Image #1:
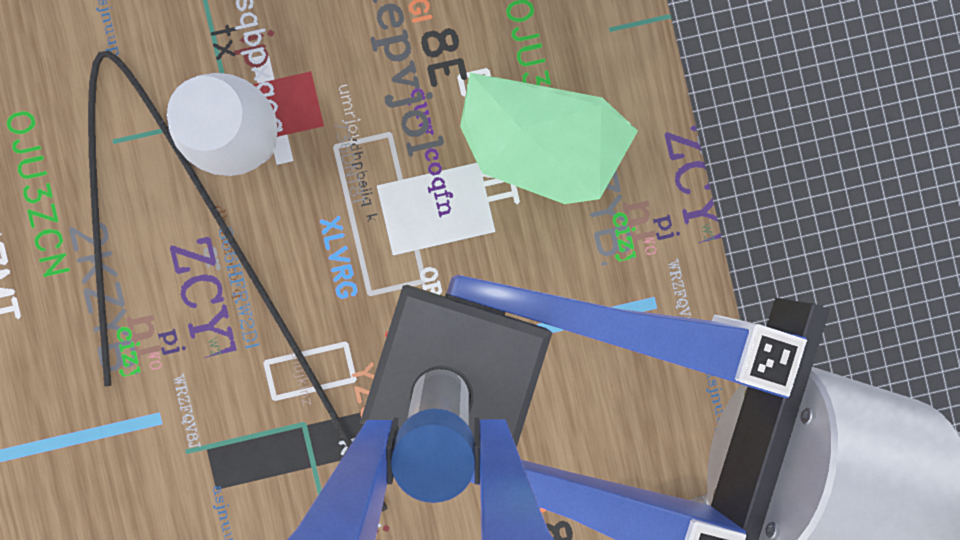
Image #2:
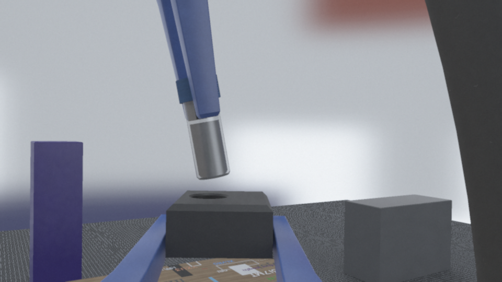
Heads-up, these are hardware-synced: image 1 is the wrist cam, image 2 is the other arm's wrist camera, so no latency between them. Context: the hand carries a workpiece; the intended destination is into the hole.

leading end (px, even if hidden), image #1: (440, 394)
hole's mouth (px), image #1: (441, 397)
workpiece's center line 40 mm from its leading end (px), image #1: (433, 463)
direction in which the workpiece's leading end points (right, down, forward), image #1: [-0.01, -0.19, 0.98]
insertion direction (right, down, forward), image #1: [-0.02, 0.00, 1.00]
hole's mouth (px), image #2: (209, 195)
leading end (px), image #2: (213, 176)
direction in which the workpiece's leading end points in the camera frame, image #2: [0.17, 0.98, 0.06]
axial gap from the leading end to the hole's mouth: 7.9 mm
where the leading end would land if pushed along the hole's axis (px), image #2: (213, 195)
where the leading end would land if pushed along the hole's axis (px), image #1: (441, 389)

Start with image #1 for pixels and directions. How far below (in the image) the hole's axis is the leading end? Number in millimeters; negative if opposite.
-1.9

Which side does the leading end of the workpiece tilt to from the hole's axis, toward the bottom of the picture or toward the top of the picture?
up

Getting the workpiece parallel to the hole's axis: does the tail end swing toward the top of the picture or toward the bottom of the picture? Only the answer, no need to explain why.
up

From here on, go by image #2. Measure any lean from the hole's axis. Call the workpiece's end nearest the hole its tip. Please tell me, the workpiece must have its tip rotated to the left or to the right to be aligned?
To the left.

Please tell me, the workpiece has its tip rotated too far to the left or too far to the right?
Too far to the right.
